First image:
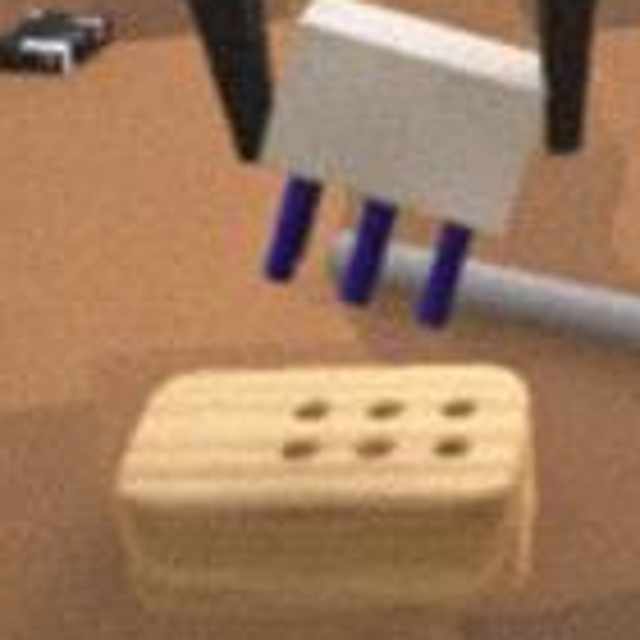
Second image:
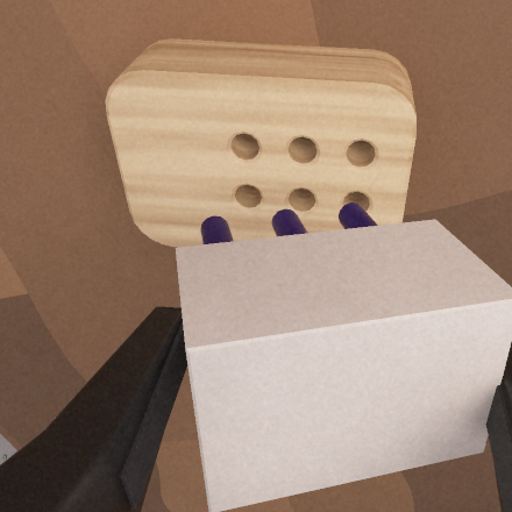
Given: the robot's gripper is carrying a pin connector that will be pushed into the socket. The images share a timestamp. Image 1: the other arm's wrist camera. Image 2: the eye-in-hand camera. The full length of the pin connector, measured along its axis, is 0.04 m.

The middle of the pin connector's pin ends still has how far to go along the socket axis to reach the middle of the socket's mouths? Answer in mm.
25.0 mm
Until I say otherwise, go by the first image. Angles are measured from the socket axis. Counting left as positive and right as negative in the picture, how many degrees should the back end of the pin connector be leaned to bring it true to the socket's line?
21°
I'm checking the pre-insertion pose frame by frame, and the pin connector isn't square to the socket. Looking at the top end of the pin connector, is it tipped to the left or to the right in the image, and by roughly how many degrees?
To the right, about 21°
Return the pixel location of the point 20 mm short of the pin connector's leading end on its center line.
[393, 167]
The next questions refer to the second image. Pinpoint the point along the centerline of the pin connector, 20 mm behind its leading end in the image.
[315, 314]
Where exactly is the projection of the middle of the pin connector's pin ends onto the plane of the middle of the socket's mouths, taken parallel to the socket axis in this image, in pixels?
[299, 181]
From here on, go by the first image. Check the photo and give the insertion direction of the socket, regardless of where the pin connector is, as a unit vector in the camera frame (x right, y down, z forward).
[0.04, 0.92, 0.40]
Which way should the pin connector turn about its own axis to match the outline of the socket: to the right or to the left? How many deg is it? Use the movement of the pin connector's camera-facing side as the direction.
0°
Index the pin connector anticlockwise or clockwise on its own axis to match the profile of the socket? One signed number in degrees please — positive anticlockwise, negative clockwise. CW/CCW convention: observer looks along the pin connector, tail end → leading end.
0
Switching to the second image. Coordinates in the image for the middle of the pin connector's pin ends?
[285, 252]
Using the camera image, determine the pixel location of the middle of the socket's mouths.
[302, 177]
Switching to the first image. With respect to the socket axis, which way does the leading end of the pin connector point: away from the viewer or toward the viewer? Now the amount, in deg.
7° toward
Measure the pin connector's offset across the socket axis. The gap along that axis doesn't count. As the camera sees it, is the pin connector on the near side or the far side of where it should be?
the near side
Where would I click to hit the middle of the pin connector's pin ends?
[358, 289]
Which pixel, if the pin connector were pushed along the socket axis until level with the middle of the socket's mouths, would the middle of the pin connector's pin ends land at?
[375, 430]
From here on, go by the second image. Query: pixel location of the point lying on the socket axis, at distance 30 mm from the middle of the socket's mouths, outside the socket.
[285, 266]
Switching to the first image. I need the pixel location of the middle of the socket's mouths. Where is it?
[379, 427]
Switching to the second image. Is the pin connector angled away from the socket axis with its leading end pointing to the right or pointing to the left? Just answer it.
Left
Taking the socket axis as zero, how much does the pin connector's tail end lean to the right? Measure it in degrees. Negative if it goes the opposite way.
17
